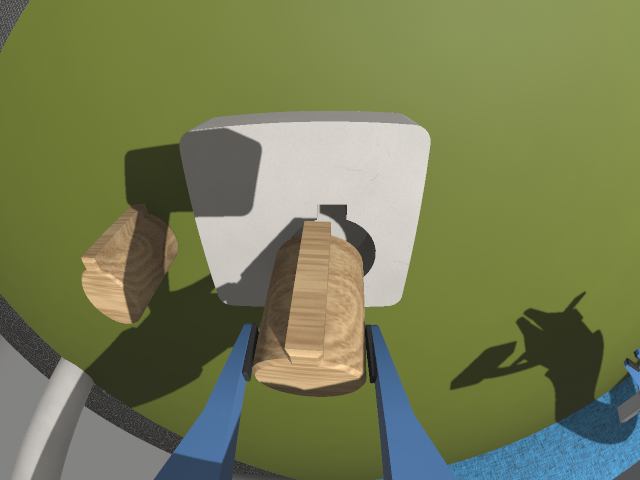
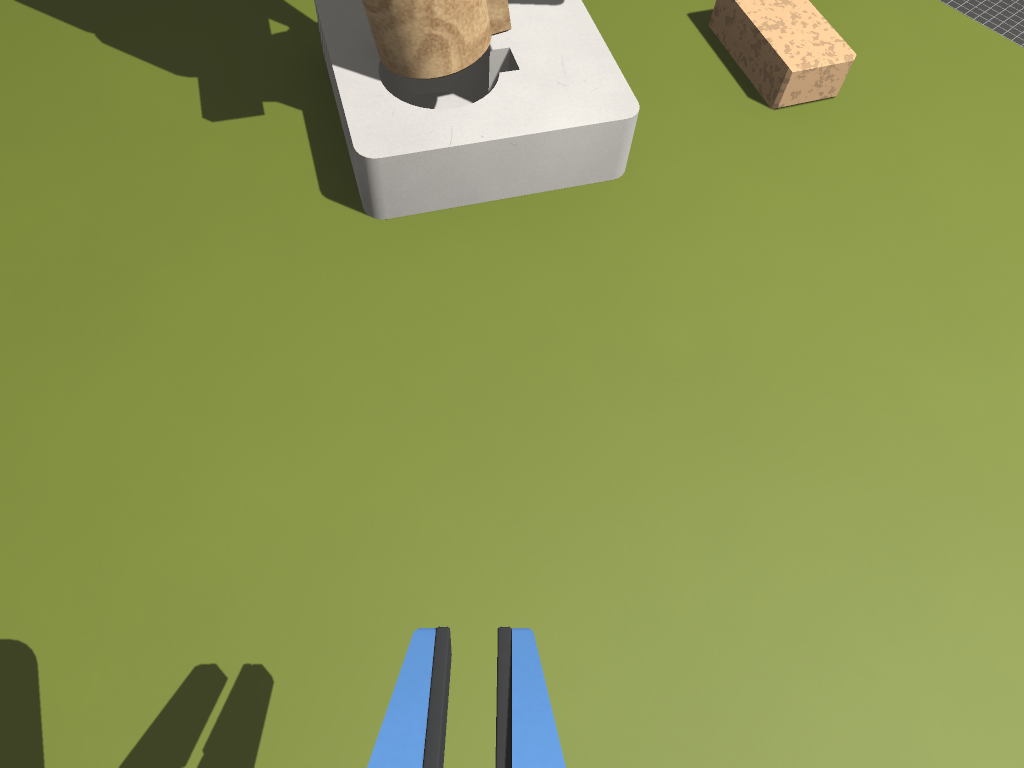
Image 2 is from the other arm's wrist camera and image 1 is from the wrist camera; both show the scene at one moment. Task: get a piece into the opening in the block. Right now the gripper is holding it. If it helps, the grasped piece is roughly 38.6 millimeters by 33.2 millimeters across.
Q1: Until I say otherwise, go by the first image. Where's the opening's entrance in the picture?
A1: (331, 256)
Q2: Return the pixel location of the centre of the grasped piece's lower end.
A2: (319, 263)
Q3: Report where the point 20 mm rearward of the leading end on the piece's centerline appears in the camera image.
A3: (315, 307)
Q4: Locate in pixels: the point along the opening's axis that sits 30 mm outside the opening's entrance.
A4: (333, 314)
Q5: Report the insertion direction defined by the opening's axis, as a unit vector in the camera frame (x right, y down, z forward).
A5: [0.00, -0.55, 0.83]
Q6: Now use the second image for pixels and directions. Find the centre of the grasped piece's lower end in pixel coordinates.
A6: (435, 45)
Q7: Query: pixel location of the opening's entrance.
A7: (439, 68)
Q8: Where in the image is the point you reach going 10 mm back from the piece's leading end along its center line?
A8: (428, 13)
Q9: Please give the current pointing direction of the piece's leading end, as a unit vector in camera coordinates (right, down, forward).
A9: [0.12, 0.53, 0.84]
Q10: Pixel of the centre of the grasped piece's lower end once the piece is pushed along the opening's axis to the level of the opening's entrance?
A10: (436, 58)
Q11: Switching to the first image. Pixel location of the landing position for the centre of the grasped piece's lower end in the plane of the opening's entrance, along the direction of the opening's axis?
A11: (319, 256)
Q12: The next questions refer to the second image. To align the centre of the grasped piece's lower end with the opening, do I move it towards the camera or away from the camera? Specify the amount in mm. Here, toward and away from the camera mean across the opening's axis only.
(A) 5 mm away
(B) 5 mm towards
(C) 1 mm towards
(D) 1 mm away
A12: B
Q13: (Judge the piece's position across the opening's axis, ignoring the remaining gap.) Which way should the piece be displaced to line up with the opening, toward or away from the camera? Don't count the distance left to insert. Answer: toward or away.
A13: toward
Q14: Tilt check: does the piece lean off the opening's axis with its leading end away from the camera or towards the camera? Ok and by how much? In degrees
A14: 1° towards
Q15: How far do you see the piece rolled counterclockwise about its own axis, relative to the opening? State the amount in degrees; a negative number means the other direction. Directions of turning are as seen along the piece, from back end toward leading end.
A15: 0
